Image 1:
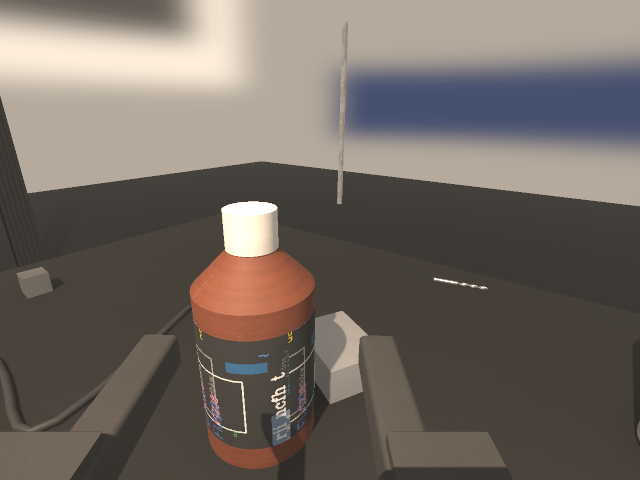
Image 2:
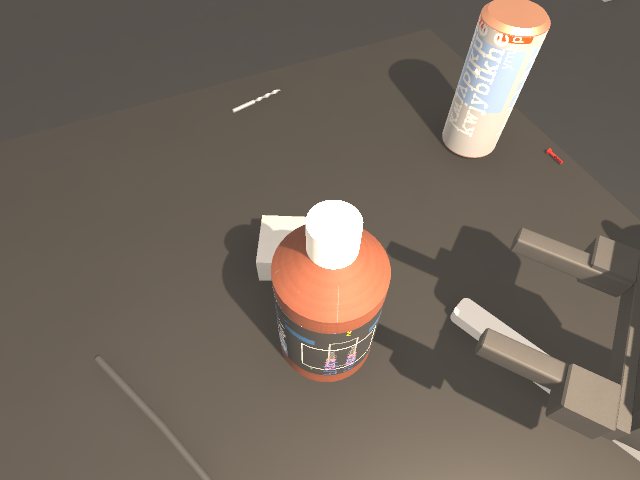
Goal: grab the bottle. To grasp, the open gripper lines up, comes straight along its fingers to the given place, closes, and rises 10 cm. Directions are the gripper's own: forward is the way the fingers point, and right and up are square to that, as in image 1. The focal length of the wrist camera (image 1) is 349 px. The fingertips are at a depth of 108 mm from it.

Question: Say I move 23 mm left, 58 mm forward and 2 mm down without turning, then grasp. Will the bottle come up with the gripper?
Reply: No

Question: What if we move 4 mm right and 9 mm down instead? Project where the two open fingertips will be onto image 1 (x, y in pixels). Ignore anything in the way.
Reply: [196, 372] and [369, 373]

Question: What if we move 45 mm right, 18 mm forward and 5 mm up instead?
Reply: [325, 306] and [479, 307]
